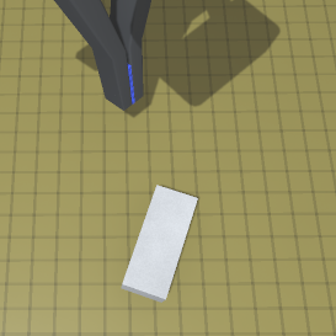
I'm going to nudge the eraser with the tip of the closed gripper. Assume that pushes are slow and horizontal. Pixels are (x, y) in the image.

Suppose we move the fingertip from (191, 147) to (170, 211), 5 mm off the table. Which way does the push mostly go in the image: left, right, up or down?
down

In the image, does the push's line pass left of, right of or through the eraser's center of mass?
Through it

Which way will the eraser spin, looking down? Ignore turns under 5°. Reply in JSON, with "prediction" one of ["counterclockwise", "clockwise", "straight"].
{"prediction": "straight"}
